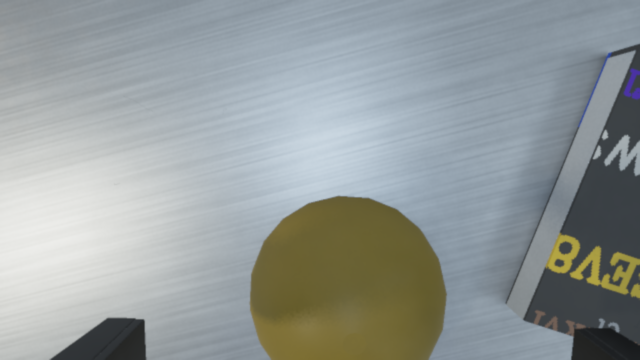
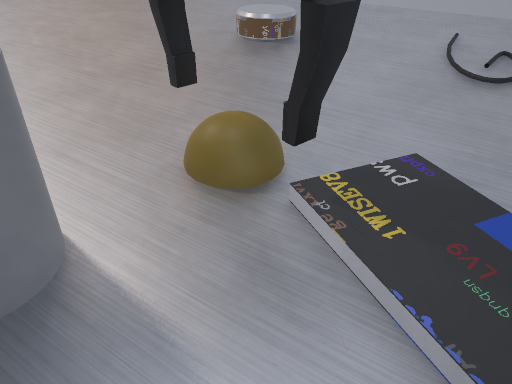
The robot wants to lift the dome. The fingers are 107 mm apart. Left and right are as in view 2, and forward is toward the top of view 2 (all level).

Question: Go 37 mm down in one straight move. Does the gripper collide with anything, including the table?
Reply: Yes
